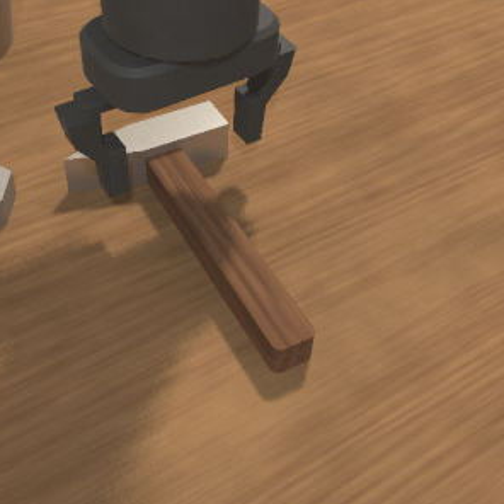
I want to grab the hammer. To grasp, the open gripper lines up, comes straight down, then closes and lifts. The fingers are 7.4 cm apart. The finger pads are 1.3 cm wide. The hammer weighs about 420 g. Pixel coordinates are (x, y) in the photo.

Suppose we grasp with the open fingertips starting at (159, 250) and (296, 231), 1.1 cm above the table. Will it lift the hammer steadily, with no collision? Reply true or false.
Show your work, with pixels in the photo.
Way in: clear.
The fingers overlap it by 0.8 cm from their tips.
Width at the pads: 2.8 cm
Once gripped, the pads press on it about 15° from head-on.
Weight: about 420 g
Center of mass: (165, 154), 7.5 cm horizontally from the middle of where it's gripped
That's more twist than the pads can resist.
Answer: false
